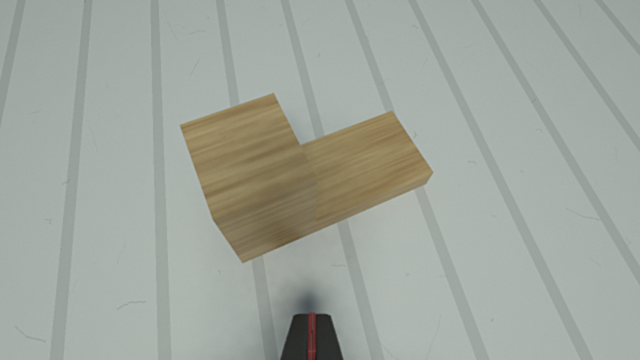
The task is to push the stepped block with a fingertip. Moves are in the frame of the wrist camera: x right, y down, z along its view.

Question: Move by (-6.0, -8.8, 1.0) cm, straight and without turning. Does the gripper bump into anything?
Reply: Yes

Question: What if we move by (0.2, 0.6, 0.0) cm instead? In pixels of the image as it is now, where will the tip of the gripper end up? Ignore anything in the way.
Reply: (315, 334)
